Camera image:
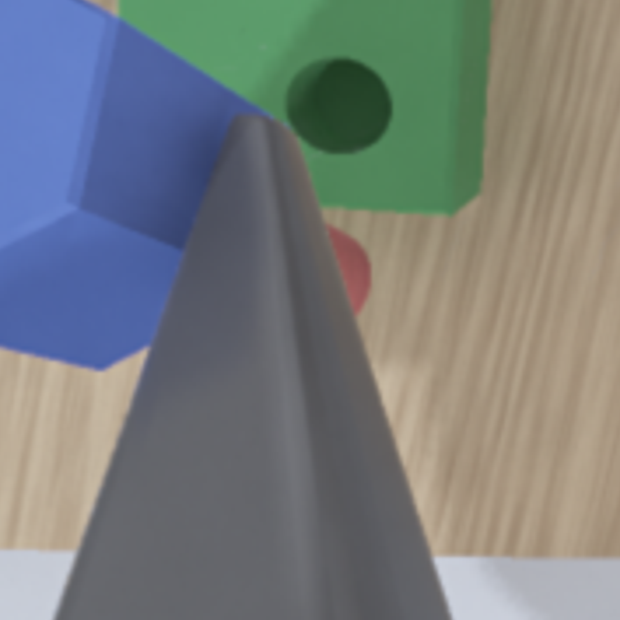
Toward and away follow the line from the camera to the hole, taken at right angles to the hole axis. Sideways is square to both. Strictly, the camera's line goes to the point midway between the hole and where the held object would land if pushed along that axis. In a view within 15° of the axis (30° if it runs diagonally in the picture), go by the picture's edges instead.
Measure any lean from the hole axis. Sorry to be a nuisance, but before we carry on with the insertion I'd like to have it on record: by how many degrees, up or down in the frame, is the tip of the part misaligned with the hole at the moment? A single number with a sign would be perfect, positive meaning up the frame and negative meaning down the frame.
-28.4°

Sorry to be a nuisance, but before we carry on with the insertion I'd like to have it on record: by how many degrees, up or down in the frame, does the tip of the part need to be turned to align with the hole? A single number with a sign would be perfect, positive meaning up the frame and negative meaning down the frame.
+28.4°

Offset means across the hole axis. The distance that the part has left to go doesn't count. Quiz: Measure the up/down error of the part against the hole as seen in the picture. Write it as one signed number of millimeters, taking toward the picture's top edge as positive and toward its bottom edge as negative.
-16 mm

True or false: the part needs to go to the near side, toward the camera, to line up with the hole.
False

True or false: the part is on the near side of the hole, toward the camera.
True
